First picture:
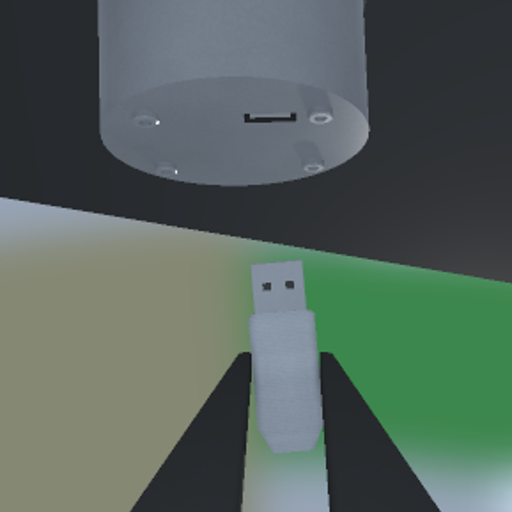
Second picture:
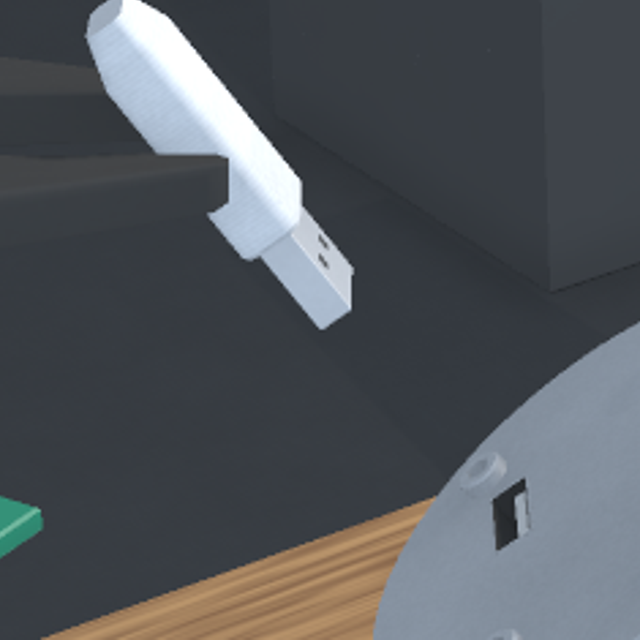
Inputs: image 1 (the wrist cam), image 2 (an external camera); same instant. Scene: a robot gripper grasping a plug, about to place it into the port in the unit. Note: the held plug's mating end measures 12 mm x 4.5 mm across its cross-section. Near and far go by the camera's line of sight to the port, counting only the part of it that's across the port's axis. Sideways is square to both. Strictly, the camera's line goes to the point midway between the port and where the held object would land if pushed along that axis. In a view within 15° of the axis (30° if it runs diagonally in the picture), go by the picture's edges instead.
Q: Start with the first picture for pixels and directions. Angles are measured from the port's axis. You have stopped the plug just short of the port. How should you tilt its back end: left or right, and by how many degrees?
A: Left, 3°

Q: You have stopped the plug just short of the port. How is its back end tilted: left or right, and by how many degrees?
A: Right, 3°

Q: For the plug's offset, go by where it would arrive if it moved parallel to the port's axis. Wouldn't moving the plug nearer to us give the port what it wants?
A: Yes
